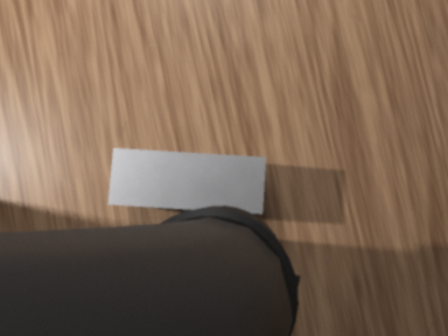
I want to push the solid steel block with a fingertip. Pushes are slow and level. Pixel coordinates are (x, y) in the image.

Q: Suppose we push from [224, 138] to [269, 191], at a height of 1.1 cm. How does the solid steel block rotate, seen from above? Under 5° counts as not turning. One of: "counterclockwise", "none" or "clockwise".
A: clockwise
